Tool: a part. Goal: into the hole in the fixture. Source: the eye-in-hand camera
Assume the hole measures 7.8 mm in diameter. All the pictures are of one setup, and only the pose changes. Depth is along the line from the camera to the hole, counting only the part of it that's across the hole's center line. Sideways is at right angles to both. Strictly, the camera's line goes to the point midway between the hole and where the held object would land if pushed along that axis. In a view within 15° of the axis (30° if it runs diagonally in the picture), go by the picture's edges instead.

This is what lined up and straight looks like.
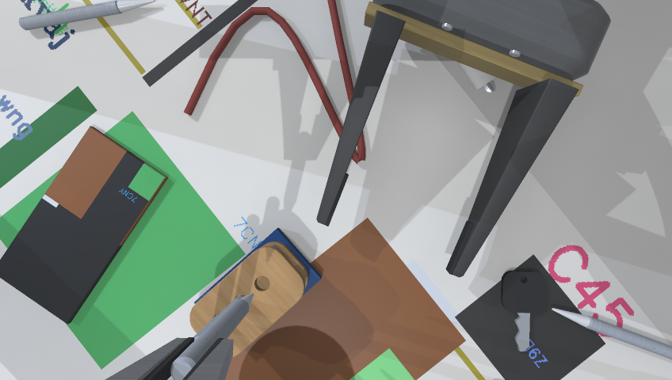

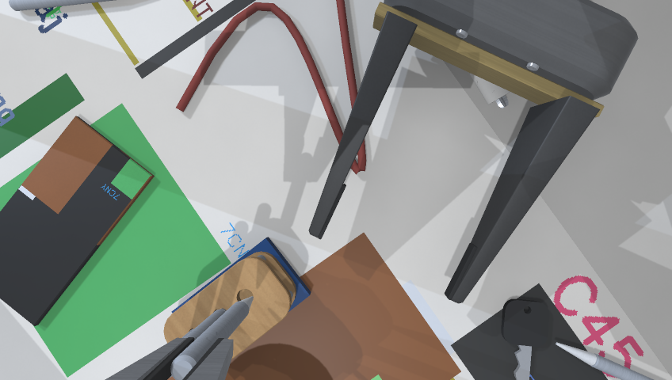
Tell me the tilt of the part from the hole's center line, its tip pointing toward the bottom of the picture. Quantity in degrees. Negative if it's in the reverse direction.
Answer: 0.0
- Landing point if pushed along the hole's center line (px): (255, 294)

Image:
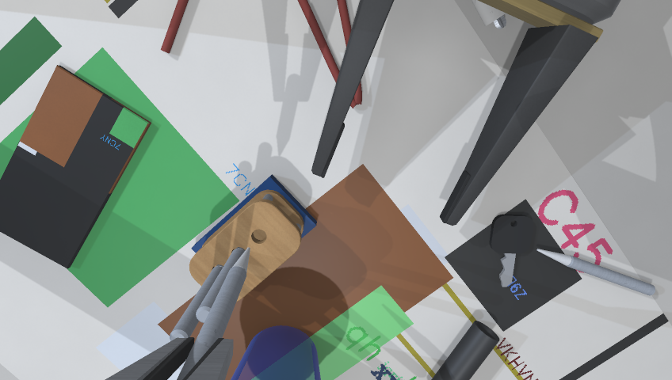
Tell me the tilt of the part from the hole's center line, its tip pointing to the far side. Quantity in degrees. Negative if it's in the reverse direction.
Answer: -5.7
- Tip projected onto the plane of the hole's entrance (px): (259, 228)

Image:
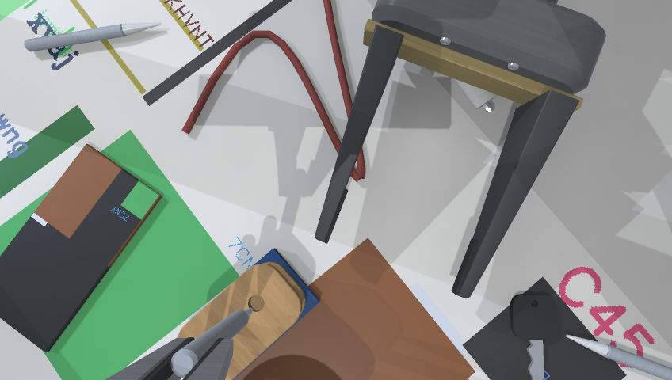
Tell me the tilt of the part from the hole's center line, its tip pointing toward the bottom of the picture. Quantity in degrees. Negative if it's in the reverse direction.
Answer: -0.8
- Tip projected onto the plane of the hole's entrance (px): (256, 306)

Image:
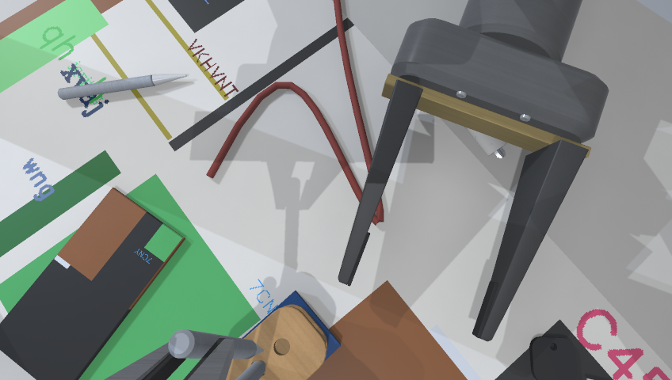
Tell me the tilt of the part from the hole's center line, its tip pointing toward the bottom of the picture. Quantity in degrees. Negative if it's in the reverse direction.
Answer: 9.5
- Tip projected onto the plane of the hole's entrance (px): (268, 345)

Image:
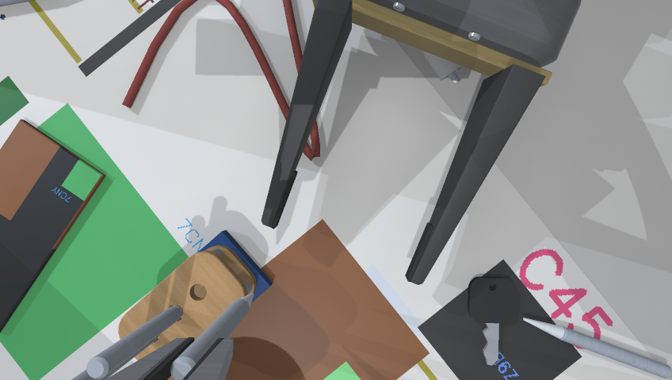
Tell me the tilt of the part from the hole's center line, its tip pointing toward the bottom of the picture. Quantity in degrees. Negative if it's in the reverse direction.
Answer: 0.0
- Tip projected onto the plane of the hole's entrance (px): (253, 293)

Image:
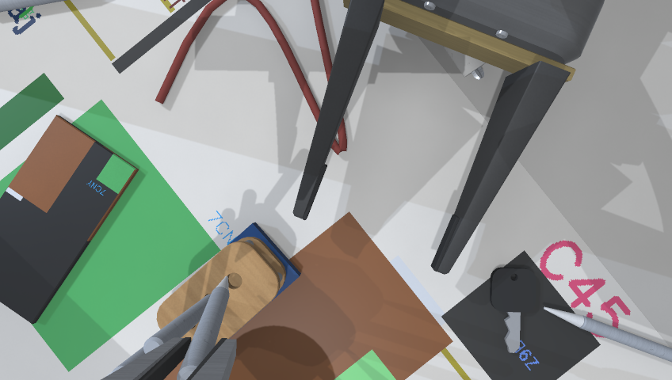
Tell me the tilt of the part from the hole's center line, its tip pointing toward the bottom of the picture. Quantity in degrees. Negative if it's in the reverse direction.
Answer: -7.4
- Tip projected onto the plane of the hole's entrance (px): (233, 272)

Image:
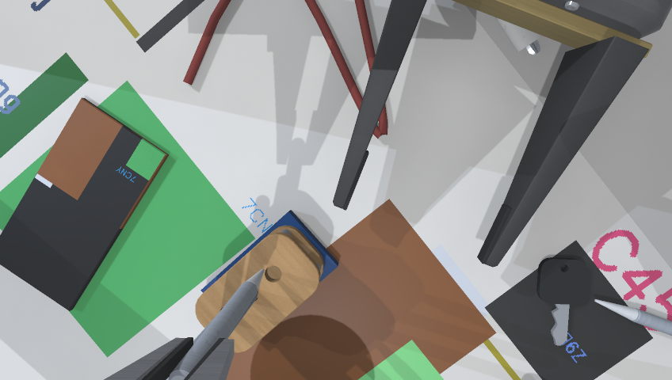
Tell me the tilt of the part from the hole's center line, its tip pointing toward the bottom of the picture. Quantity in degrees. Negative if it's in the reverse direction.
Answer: -5.9
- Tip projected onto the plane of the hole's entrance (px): (264, 267)
